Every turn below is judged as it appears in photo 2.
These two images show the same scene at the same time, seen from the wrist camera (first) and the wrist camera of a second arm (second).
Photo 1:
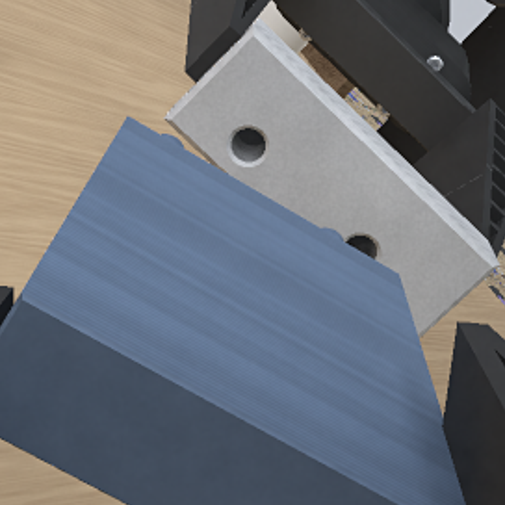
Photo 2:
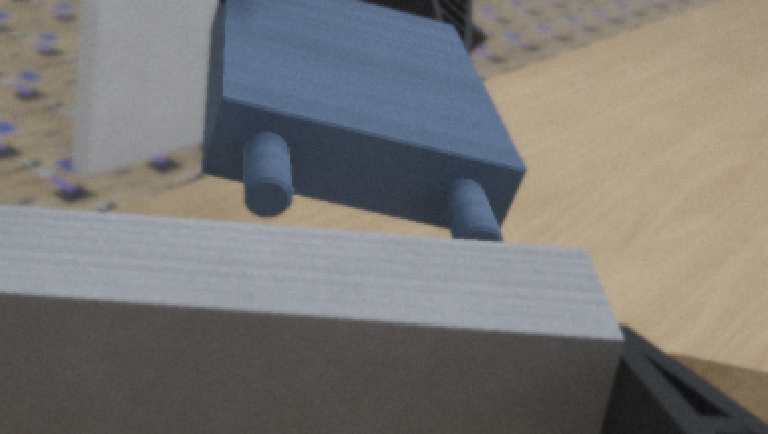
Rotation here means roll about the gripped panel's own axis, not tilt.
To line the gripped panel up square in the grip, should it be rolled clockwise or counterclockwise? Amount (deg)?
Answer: Clockwise, 27°
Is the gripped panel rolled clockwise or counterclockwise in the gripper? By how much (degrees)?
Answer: Counterclockwise, 27°
